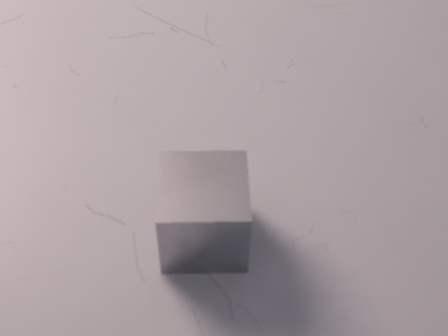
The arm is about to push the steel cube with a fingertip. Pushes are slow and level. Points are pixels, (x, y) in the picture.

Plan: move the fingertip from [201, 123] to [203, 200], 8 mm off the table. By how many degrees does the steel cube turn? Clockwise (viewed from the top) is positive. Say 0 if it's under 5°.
0

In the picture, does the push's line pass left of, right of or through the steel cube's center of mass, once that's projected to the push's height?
Through it

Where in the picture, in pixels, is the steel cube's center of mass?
[203, 212]

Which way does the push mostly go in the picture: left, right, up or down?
down
